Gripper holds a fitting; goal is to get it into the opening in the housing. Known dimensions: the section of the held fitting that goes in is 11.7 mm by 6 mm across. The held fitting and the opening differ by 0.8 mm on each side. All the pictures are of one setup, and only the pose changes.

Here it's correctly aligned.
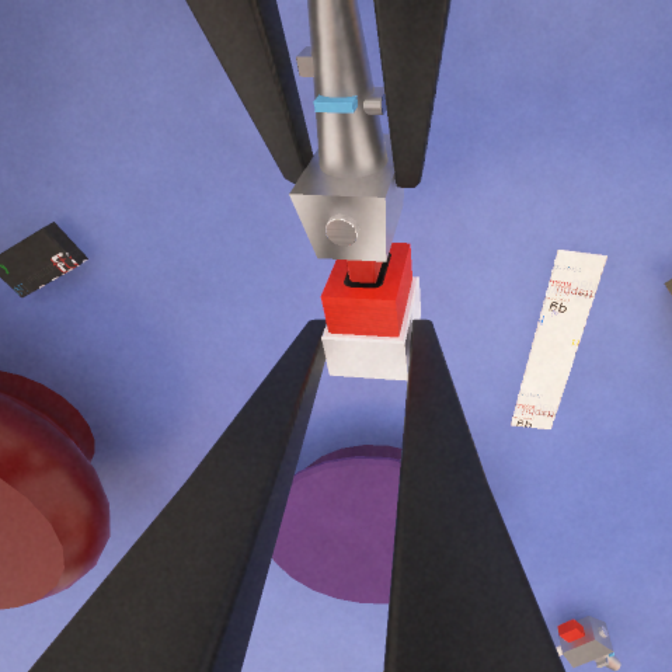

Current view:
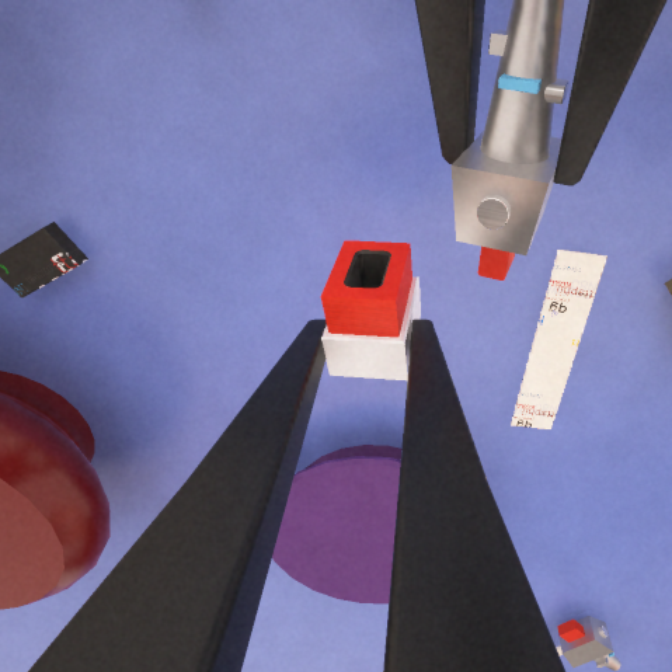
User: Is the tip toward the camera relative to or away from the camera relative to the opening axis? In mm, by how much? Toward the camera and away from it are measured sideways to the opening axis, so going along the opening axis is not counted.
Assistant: 3.6 mm toward
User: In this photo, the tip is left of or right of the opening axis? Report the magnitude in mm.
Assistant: 28.9 mm right
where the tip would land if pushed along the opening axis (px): [495, 273]
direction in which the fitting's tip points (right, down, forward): [-0.07, 0.79, 0.61]
